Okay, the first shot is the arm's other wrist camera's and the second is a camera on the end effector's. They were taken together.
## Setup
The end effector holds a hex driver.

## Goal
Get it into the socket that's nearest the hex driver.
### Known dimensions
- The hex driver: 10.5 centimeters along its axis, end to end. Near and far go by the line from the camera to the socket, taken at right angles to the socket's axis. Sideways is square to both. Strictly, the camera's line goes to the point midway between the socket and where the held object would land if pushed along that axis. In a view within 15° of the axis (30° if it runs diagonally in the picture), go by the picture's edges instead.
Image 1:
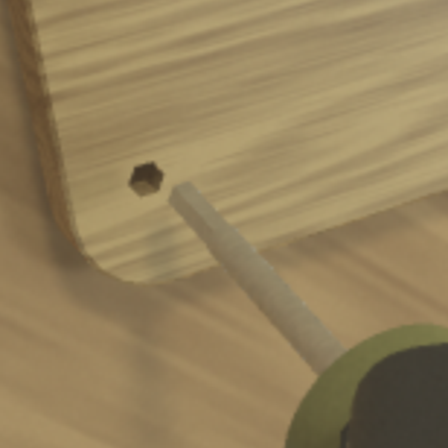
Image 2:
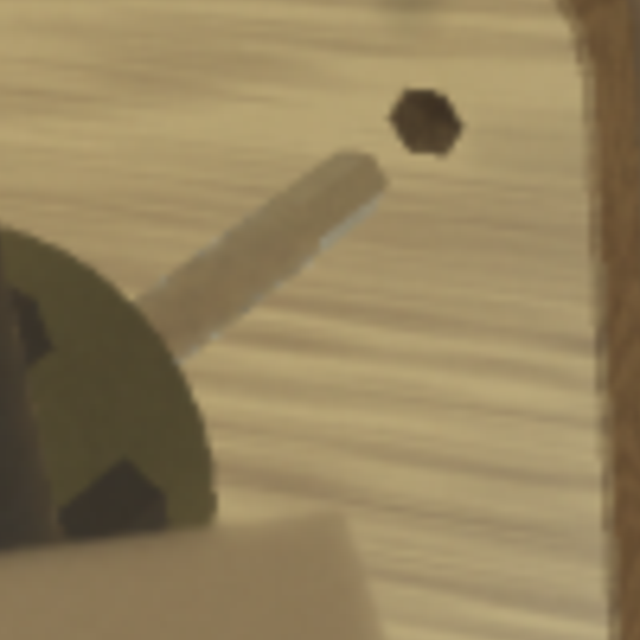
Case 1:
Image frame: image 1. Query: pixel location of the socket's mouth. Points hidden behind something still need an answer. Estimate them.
(146, 179)
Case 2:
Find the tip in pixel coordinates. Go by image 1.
(182, 195)
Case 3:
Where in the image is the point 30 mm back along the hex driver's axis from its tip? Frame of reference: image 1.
(315, 343)
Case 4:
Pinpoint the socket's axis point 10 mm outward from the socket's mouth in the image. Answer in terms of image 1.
(181, 208)
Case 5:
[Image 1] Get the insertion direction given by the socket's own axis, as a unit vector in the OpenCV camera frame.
[-0.52, -0.26, 0.81]
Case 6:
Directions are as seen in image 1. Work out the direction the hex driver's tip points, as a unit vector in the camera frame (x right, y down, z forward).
[-0.54, -0.41, 0.73]
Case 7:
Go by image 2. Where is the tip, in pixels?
(357, 179)
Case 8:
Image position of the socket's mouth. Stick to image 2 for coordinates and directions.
(425, 122)
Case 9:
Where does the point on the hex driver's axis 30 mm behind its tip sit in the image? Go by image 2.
(119, 361)
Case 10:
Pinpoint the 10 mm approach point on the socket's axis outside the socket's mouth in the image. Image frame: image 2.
(363, 206)
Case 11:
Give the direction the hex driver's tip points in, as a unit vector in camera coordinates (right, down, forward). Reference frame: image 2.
[0.48, -0.11, 0.87]
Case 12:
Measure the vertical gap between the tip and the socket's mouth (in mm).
7 mm
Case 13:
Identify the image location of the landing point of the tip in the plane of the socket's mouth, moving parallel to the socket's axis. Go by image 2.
(401, 121)
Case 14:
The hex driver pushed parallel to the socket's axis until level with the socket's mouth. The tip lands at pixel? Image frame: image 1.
(158, 174)
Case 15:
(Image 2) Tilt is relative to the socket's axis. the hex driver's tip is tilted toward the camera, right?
no
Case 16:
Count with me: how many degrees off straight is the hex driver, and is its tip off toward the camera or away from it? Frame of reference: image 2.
7 degrees, away from the camera.
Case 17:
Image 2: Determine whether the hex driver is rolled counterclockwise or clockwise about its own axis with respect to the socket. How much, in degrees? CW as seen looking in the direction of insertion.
0 degrees
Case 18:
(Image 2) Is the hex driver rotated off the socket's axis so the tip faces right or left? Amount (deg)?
right, 6 degrees
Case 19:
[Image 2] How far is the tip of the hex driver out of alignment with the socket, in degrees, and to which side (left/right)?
6 degrees, right
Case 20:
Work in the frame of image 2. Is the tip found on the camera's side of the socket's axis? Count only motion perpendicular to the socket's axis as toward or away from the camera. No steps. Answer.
no
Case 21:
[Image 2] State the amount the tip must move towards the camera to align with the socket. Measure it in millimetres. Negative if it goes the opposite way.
1
